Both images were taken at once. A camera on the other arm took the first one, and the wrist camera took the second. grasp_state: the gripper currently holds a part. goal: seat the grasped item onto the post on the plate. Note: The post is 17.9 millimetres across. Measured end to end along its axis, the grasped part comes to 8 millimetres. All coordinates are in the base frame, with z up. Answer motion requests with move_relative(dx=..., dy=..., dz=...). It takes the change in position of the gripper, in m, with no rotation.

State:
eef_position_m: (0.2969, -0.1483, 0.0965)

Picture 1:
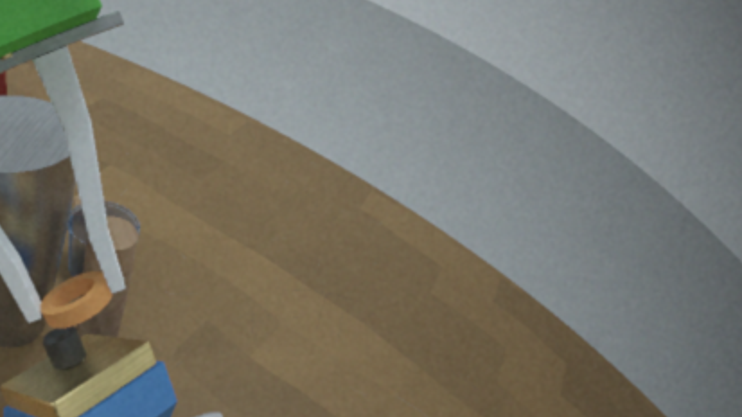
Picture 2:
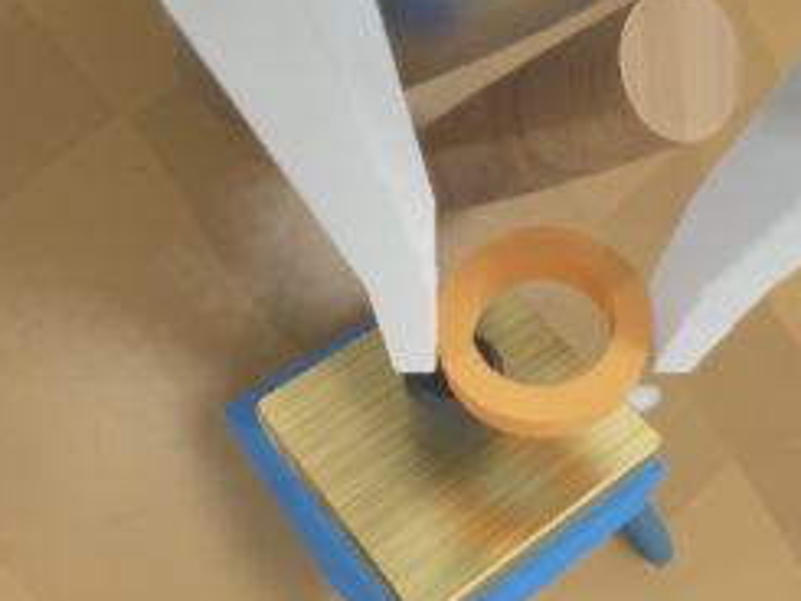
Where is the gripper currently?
(0.2969, -0.1483, 0.0965)
